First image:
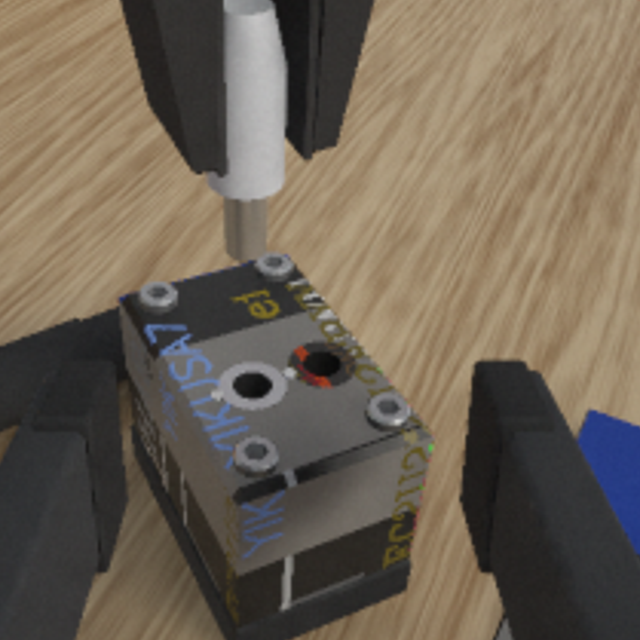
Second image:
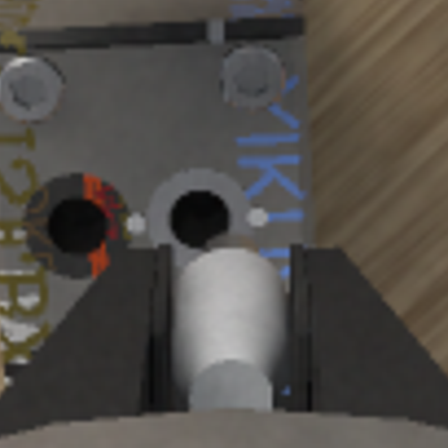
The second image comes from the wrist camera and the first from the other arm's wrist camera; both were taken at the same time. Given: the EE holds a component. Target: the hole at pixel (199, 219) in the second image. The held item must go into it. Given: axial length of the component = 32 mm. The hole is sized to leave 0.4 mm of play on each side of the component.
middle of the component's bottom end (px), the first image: (245, 253)
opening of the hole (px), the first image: (252, 385)
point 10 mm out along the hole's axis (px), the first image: (253, 337)
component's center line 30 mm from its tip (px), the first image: (244, 22)
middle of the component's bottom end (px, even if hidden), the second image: (230, 259)
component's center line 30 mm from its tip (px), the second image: (231, 388)
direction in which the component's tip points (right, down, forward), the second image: [-0.07, -0.29, 0.95]
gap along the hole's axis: 29.5 mm
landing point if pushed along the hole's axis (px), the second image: (232, 168)
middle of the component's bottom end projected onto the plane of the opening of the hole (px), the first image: (245, 413)
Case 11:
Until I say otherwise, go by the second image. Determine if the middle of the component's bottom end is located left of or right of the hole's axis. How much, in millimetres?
right, 3.1 mm
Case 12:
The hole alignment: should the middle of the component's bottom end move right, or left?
left
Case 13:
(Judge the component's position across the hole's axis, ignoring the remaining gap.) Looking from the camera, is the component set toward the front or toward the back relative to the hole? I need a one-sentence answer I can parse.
It is set toward the front.
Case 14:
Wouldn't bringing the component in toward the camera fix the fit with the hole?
No
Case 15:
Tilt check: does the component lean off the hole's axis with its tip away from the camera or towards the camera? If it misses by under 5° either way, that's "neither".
neither
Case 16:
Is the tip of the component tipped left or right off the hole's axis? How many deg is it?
0°
